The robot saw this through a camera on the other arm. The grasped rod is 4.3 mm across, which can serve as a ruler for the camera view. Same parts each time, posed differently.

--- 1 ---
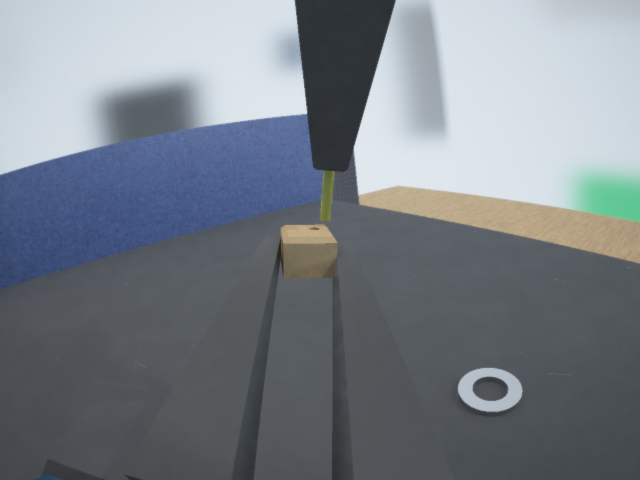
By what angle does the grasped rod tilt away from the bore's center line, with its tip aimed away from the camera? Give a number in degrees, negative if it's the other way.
20.1
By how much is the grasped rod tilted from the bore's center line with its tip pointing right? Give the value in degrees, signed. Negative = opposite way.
-1.8

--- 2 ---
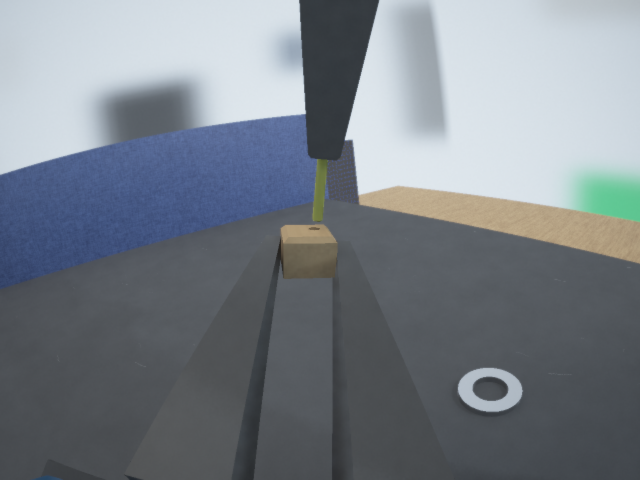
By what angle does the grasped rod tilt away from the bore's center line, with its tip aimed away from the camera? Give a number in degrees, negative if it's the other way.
0.4
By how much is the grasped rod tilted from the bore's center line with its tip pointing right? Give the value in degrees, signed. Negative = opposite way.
-2.8

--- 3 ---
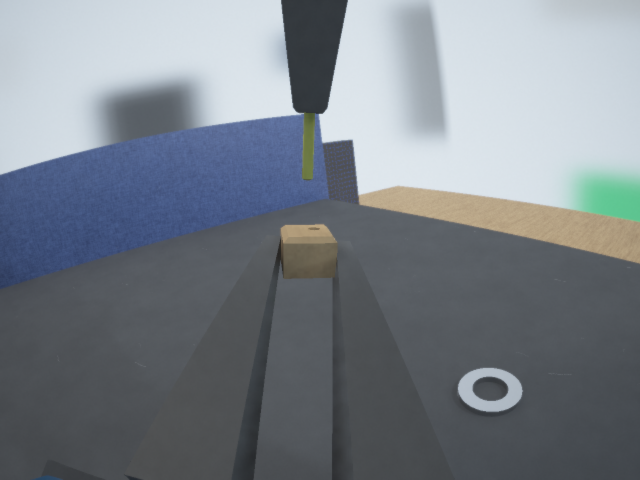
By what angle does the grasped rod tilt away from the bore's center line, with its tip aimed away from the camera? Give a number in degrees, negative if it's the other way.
1.9
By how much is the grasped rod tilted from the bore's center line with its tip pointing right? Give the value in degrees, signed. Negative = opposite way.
-0.1
